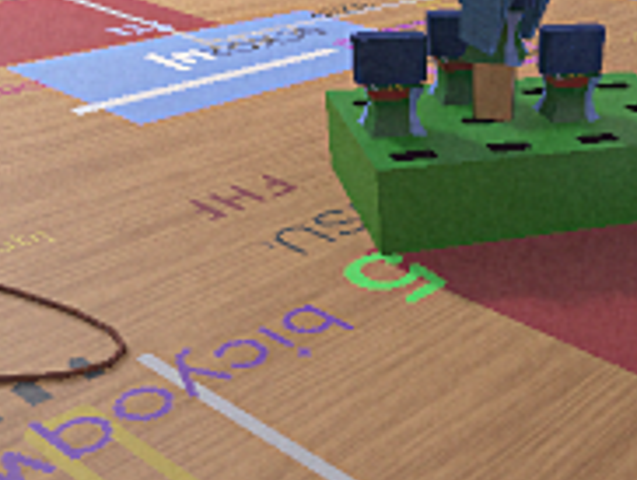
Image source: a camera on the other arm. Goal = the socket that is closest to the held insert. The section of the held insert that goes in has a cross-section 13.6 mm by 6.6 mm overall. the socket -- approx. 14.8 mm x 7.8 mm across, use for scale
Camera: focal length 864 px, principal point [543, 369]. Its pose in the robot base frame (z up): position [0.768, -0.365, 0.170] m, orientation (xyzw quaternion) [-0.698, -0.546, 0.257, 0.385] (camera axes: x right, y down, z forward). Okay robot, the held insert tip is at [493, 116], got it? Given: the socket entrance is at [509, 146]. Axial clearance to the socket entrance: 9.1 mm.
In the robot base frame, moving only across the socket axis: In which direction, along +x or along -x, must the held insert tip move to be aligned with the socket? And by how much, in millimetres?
Hard to tell from this view: probably between 5 mm -x and 6 mm +x. A closer look or another angle would help.

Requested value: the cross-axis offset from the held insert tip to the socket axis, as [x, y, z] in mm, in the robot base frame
[3.5, 4.7, 0.0]

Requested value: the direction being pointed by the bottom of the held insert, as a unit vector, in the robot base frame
[-0.01, 0.01, -1.00]

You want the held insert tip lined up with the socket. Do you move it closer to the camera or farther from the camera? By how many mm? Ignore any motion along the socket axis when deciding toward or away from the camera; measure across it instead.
Can't tell exactly from this view: somewhere between 9 mm closer and 5 mm farther. A closer look or another angle would help.

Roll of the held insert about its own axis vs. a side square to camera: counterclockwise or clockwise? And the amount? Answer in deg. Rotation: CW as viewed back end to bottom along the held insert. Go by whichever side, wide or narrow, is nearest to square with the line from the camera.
Unclear from this view: probably between 40 degrees clockwise and 0 degrees. I'd look again from closer, or from another side.

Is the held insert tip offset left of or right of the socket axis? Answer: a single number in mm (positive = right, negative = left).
-5

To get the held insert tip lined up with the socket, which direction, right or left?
right

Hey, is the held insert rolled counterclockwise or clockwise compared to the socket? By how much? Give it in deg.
Hard to tell from this view: probably between 59 degrees clockwise and 19 degrees clockwise. A closer look or another angle would help.

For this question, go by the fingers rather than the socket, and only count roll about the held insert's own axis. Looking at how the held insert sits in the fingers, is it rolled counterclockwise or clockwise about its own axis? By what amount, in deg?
Can't tell exactly from this view: somewhere between 6 degrees counterclockwise and 46 degrees counterclockwise. I'd look again from closer, or from another side.

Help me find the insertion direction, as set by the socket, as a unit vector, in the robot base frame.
[0.00, 0.00, -1.00]

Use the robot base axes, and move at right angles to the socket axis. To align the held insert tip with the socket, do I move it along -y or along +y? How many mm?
5 mm +y
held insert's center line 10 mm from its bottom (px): [494, 86]
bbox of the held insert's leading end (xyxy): [472, 111, 514, 121]
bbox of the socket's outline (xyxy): [484, 140, 534, 152]
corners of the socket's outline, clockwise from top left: [484, 144], [525, 140], [534, 148], [492, 152]
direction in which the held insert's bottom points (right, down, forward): [-0.05, 0.81, 0.58]
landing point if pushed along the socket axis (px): [493, 143]
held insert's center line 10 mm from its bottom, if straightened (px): [494, 86]
